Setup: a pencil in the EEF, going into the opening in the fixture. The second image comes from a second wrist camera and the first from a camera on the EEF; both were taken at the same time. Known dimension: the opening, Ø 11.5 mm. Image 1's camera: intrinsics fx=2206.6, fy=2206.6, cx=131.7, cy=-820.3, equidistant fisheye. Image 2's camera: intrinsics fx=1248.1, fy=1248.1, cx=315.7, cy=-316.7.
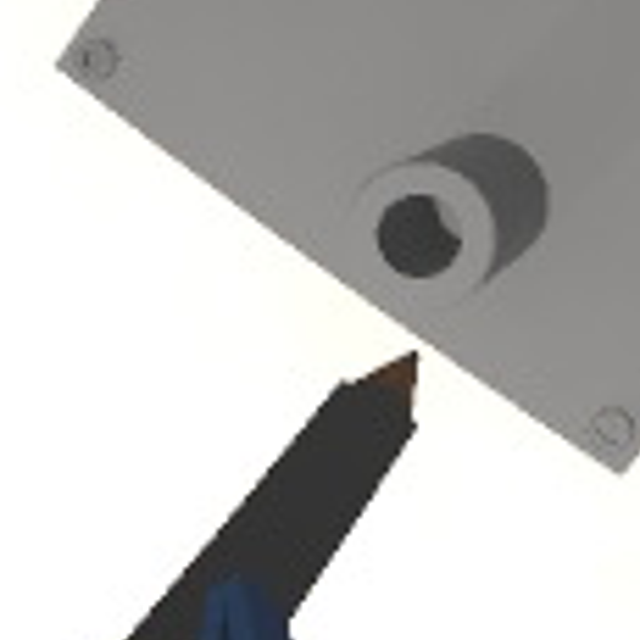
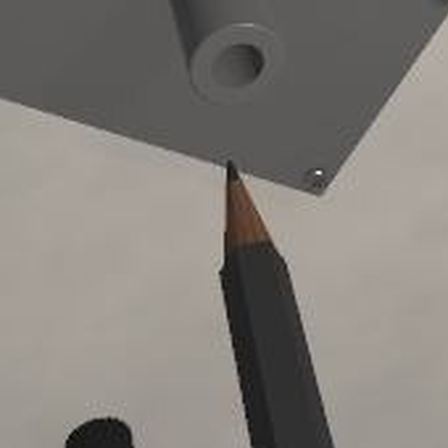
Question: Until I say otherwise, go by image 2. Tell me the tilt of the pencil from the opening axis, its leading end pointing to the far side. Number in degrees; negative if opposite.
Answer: 6.1
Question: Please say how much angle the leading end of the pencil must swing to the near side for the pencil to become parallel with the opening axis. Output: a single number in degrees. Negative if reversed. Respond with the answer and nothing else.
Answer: 6.1
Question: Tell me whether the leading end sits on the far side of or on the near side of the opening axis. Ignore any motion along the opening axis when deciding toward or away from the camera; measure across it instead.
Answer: near side
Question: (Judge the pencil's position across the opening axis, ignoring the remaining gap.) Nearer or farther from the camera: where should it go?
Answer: farther
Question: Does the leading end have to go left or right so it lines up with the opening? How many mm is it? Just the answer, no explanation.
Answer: 6.8 mm right
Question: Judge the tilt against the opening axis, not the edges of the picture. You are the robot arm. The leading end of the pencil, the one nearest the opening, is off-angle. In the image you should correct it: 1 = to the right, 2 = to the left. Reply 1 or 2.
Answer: 2
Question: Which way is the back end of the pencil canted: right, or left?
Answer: It's canted left.
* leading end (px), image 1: (414, 354)
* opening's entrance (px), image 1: (419, 236)
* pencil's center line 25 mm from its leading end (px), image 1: (367, 420)
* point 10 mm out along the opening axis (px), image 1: (400, 246)
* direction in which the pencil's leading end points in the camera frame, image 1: [0.31, 0.22, 0.92]
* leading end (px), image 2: (229, 163)
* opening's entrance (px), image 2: (237, 65)
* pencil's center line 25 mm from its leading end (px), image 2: (251, 262)
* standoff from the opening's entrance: 36.0 mm
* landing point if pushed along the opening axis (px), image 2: (195, 39)
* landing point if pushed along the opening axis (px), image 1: (482, 303)
